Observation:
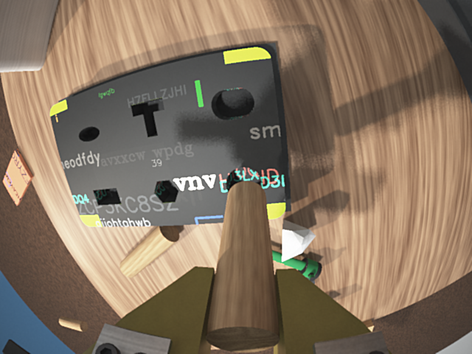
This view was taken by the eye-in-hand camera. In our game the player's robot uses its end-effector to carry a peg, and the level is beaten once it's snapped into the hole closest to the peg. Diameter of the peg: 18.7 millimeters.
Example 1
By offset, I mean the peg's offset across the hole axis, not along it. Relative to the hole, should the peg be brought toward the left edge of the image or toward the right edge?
It should be brought toward the left edge.

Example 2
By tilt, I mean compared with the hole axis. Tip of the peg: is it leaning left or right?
Left.

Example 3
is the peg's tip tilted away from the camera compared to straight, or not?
no
